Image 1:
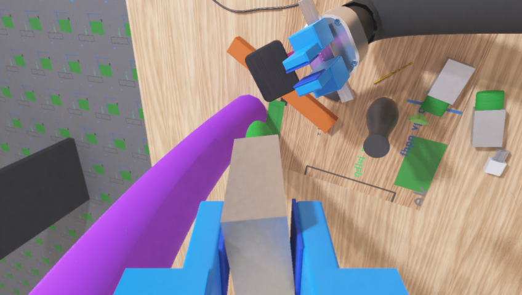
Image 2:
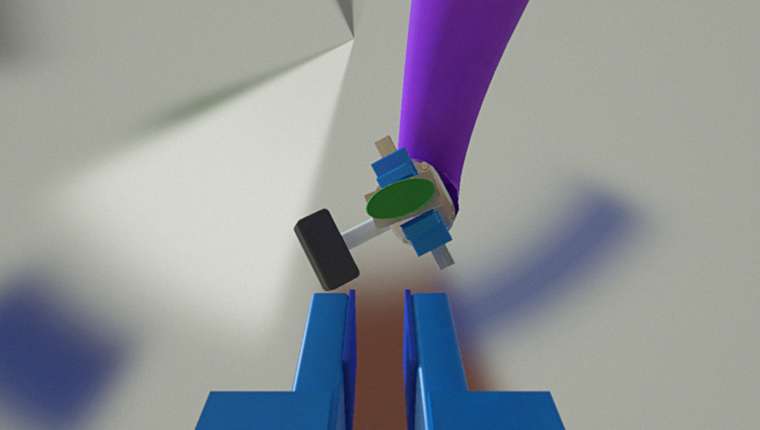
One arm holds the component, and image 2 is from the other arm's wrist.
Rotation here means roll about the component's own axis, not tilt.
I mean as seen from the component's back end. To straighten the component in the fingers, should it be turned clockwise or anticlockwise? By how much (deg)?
Clockwise, 7°

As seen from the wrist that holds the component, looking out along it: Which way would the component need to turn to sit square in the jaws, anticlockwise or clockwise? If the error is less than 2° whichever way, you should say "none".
Clockwise

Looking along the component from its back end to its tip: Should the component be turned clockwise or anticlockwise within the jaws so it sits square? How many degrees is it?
Clockwise, 7°
